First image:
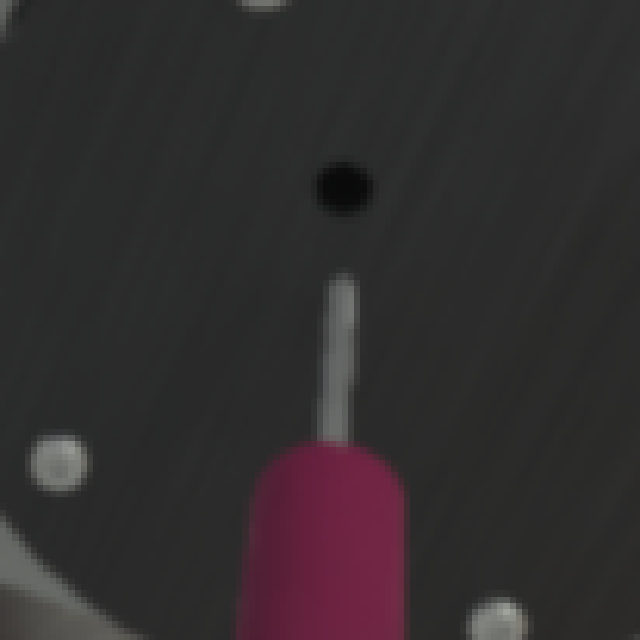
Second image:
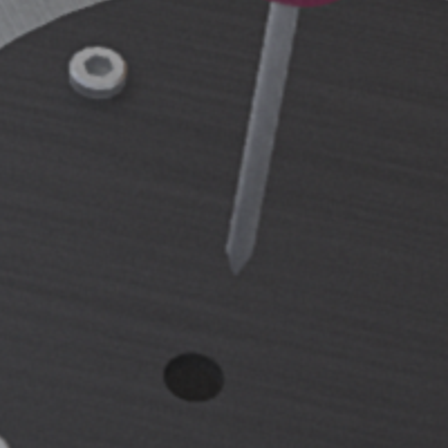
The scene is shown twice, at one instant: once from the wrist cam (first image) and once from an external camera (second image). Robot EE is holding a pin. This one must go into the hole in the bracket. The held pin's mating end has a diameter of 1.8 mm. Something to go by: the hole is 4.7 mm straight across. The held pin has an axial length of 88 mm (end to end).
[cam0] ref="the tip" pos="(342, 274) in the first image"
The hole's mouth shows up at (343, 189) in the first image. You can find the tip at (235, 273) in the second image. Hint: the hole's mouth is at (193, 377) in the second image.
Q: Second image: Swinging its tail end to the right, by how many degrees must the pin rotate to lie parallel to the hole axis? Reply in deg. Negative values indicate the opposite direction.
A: -1.1
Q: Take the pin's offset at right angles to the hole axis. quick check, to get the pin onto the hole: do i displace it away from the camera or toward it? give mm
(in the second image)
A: toward the camera, 1 mm
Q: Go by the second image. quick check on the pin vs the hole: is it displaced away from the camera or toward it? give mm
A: away from the camera, 1 mm
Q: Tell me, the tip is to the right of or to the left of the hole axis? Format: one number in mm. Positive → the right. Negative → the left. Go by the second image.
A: 2
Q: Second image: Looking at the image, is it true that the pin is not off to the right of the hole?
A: No
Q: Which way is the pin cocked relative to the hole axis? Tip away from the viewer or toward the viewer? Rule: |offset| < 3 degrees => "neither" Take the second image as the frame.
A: neither
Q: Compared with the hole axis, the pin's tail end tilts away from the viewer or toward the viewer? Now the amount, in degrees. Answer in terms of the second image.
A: toward, 0.3 degrees
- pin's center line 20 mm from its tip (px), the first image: (334, 401)
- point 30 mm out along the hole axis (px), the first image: (335, 356)
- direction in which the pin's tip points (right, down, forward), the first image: [0.03, -0.44, 0.90]
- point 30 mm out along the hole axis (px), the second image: (232, 114)
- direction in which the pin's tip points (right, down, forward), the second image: [-0.05, 0.71, 0.70]
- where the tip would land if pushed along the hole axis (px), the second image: (219, 372)
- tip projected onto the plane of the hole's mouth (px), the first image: (345, 213)
